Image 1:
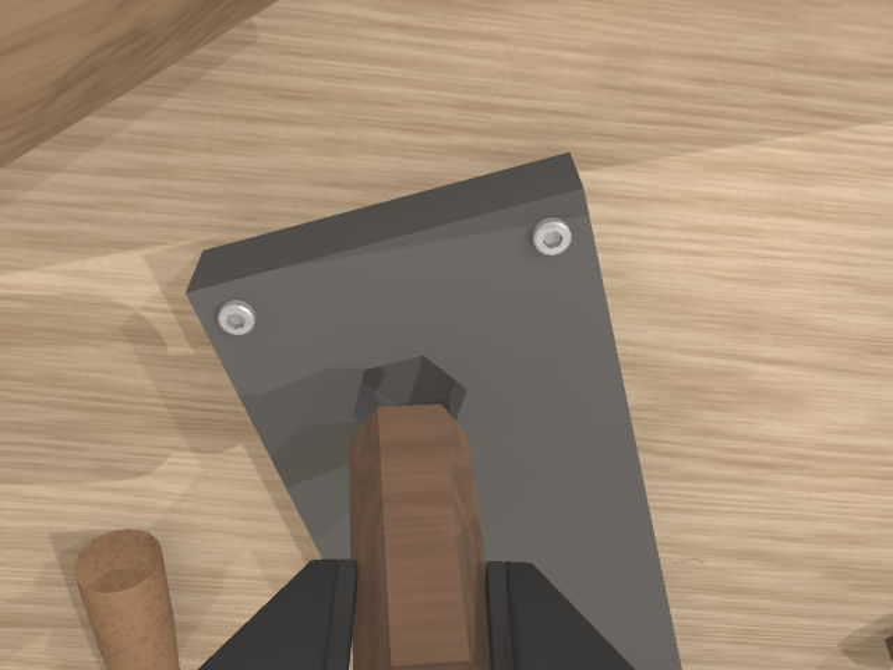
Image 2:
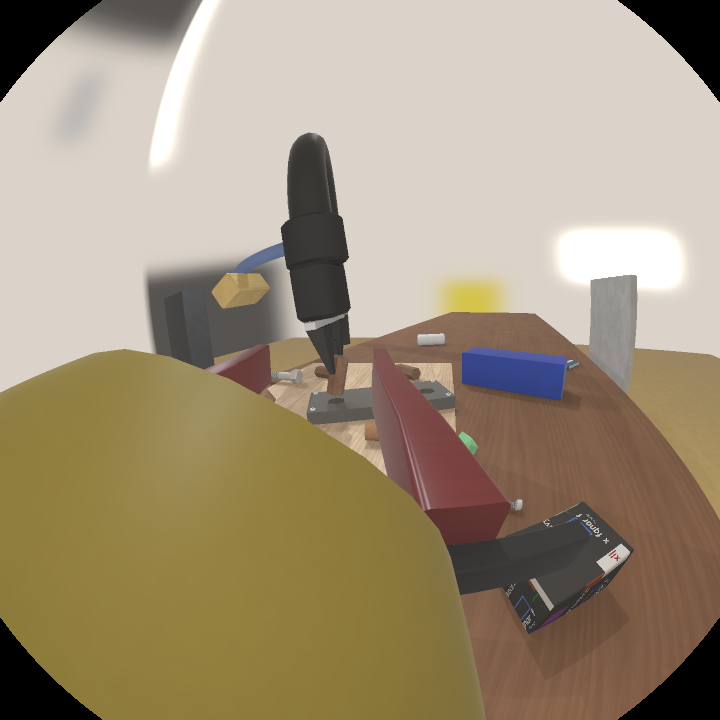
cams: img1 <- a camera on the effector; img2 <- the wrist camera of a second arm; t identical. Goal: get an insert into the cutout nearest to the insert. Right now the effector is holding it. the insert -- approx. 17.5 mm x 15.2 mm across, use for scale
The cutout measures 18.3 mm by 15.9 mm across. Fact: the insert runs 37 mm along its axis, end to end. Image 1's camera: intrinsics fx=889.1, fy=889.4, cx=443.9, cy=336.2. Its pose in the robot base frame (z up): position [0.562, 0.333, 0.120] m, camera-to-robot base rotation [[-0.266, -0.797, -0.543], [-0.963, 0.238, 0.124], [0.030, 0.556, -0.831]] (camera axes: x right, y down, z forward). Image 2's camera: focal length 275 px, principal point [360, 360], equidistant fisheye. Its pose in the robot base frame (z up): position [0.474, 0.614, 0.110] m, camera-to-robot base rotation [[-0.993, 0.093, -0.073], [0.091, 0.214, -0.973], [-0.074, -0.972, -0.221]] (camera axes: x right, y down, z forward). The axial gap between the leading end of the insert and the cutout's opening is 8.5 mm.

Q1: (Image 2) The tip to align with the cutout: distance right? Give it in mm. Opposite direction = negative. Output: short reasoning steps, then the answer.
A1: Tip at [335, 392], cutout at [336, 400]
Gap along the axis ≈ 8.5 mm
Pushed straight in, it lands at [336, 400]
Its miss has a component of 0.2 px left
Scale that way ≈ 1.01 px/mm
Offset = 0.2 / 1.01 = 0.2 mm
=> +0.2
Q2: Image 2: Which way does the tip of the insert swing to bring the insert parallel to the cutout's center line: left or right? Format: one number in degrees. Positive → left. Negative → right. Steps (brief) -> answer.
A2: Tip at [335, 392]
30 mm back along its center line: [339, 363]
If it were straight, that would be at [332, 363]
The difference has a component of 7.3 px right
At about 1.05 px/mm, that's 7.3 / 1.05 = 7.0 mm
Its rear end leans asin(7.0 / 30) = 13° that way, so its tip points left
=> -13
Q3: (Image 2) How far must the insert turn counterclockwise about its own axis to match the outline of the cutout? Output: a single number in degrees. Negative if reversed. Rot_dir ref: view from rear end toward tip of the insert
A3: +17
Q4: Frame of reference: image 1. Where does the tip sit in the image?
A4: [408, 438]
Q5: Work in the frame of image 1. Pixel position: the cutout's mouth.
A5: [409, 403]
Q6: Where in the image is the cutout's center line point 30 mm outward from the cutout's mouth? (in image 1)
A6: [408, 551]
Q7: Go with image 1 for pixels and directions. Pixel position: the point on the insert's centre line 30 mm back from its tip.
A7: [424, 636]
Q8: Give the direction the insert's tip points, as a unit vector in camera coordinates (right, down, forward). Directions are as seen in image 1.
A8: [-0.09, -0.73, 0.68]
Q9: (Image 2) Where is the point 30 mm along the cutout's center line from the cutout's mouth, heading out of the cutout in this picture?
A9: [333, 371]
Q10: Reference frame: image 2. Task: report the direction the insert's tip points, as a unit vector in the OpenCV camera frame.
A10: [-0.16, 0.97, 0.20]
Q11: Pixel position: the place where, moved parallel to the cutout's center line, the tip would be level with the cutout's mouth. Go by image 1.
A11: [408, 402]
